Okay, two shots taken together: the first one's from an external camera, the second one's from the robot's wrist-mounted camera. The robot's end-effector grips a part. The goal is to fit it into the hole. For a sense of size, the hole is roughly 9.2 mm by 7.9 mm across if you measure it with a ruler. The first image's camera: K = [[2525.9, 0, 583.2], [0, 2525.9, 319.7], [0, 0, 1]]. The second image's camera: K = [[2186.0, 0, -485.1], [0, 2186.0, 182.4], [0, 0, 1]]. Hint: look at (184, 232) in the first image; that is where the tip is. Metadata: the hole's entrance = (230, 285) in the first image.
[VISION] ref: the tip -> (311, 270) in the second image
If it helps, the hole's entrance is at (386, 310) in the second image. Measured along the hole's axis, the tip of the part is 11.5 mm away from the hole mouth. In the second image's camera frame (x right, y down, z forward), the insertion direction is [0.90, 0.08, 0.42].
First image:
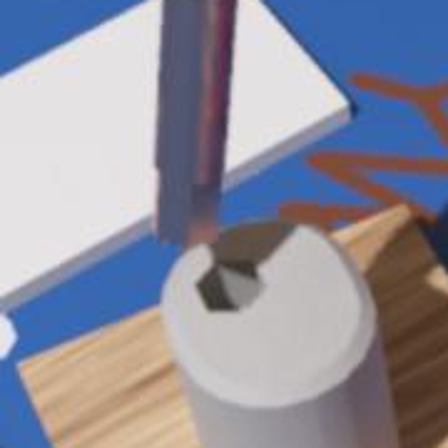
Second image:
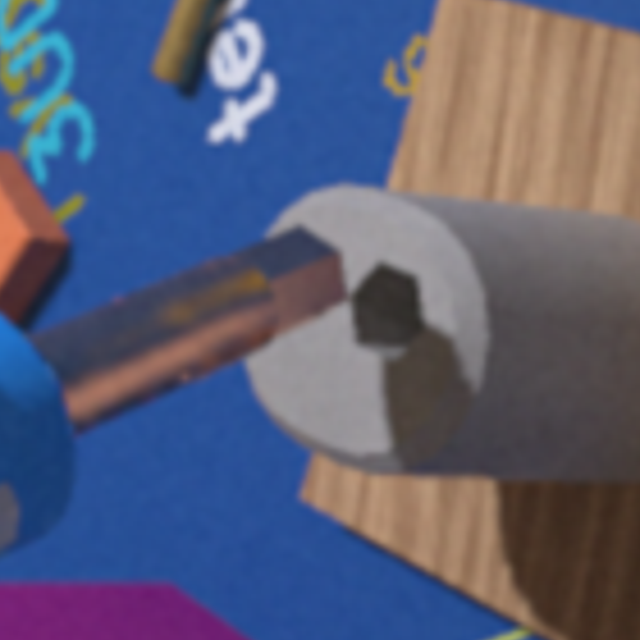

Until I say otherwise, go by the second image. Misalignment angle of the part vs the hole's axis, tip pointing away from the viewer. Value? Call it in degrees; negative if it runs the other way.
7
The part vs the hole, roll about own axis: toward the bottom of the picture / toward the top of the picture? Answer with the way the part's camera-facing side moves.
Down
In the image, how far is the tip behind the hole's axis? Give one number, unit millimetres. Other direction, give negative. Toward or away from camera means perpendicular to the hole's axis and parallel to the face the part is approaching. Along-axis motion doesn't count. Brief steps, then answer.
The second image: tip at (311, 270), hole at (386, 310)
The first image: tip at (184, 232), hole at (230, 285)
Let g be the gap along the axis, d the offset away from the second image's camera, and s the offset downward in the second image
s ≈ -3.0 mm
In the second image it looks 6.1 mm out along the axis: 0.68 g + 0.73 d + 0.01 s = 6.1
In the first image it looks 7.5 mm out along the axis: 0.6 g - 0.72 d + 0.34 s = 7.5
Solving: g = 11.5 mm, d = -2.3 mm
Final answer: -2.3
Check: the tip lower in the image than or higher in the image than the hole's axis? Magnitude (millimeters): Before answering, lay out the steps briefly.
Tip at (311, 270), hole at (386, 310)
Gap along the axis ≈ 11.5 mm
Pushed straight in, it lands at (409, 278)
Its miss has a component of 33.6 px toward the top of the picture
Scale that way ≈ 11.34 px/mm
Offset = 33.6 / 11.34 = 3.0 mm
Final answer: Higher, 3.0 mm
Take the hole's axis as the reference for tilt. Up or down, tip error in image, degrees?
Up 20°
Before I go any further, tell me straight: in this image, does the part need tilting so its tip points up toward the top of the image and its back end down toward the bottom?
No
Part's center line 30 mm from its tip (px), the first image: (199, 16)
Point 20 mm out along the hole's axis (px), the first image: (205, 186)
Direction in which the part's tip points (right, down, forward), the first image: [-0.15, 0.79, 0.59]
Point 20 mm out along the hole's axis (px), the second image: (213, 297)
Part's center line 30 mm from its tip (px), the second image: (68, 379)
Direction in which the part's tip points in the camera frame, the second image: [0.82, -0.26, 0.50]
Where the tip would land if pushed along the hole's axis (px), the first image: (200, 288)
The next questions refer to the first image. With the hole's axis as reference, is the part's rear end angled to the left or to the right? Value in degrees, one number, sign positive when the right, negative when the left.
15
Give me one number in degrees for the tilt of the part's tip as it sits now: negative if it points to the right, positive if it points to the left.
+15°
